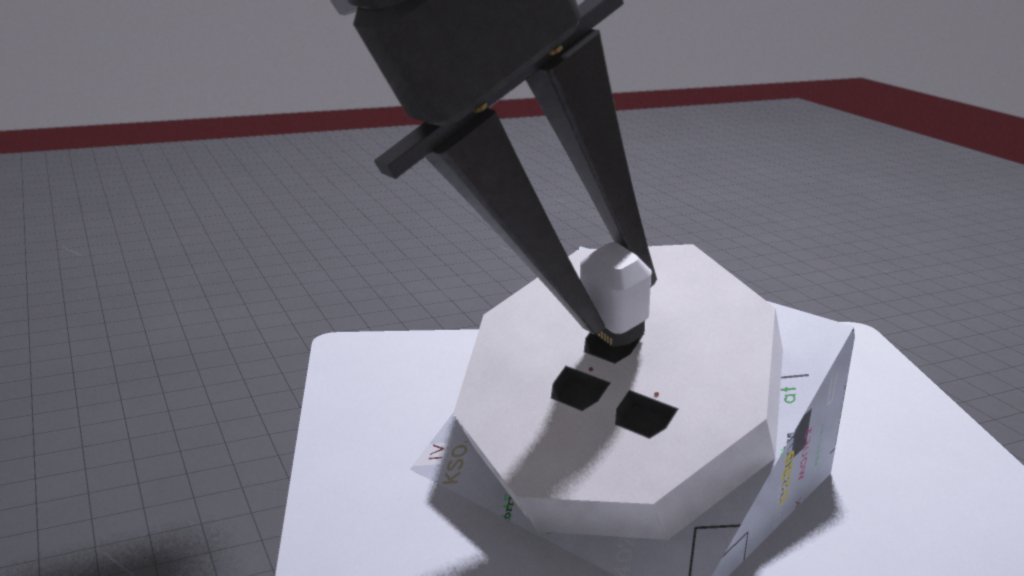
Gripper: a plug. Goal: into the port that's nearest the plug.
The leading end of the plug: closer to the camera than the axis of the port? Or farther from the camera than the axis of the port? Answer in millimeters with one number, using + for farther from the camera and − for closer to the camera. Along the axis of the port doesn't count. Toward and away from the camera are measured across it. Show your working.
Leading end at [613, 330], port at [609, 343]
Gap along the axis ≈ 4.3 mm
Pushed straight in, it lands at [616, 336]
Its miss has a component of 3.9 px farther from the camera
Scale that way ≈ 1.84 px/mm
Offset = 3.9 / 1.84 = 2.1 mm
Final answer: 2.1
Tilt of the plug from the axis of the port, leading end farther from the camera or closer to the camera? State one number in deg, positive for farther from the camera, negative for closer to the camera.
-5
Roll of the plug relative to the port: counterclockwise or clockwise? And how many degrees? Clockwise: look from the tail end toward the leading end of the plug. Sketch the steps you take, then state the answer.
Across its leading end, its midline runs from [600, 337] to [627, 322]
Matched to the port, that would run from [604, 339] to [623, 320]
So it's rolled about 15° clockwise
Final answer: Clockwise, 15°
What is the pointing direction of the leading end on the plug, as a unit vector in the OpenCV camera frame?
[0.05, 0.78, 0.63]
